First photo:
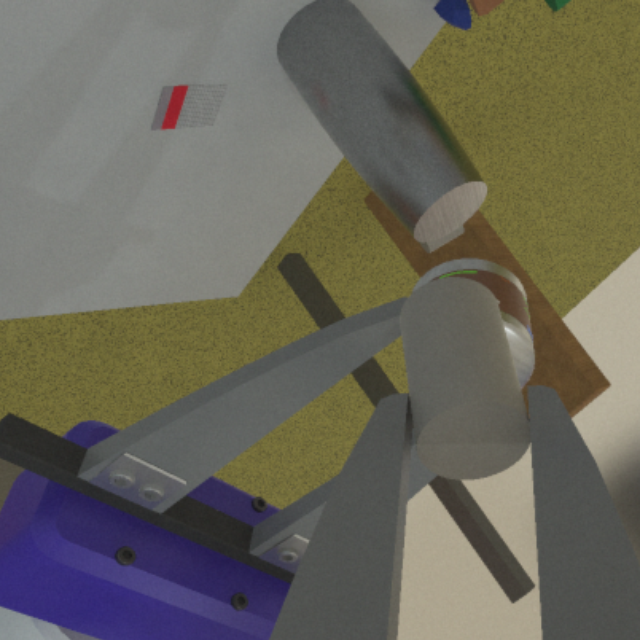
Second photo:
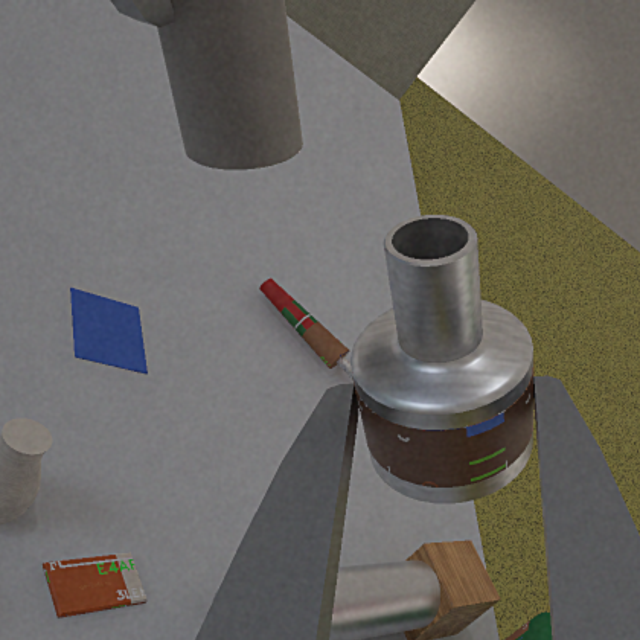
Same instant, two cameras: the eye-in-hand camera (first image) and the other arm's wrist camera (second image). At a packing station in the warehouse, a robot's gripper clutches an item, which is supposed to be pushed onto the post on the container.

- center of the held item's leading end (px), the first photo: (449, 316)
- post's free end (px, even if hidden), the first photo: (476, 431)
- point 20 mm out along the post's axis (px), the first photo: (481, 512)
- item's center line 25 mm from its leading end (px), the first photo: (471, 425)
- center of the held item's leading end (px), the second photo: (245, 148)
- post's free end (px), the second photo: (430, 238)
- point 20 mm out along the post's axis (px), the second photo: (414, 89)
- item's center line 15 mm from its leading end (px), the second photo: (226, 40)
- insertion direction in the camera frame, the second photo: [0.02, 0.73, 0.68]
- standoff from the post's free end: 4.3 mm
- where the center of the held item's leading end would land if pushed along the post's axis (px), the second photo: (252, 174)
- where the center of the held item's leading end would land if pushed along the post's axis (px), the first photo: (449, 300)
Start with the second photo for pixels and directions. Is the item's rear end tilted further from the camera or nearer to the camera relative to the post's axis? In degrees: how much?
further, 4°
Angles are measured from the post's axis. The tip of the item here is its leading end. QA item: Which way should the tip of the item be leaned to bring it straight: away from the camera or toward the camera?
The tip should be leaned 4° away from the camera.
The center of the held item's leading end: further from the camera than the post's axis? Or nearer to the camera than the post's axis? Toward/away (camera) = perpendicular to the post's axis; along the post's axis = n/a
further
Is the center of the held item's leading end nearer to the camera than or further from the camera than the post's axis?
further
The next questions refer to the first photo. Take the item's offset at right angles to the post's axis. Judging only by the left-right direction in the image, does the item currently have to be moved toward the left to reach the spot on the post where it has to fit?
No
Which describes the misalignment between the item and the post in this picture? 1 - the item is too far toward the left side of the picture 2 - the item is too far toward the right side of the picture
1
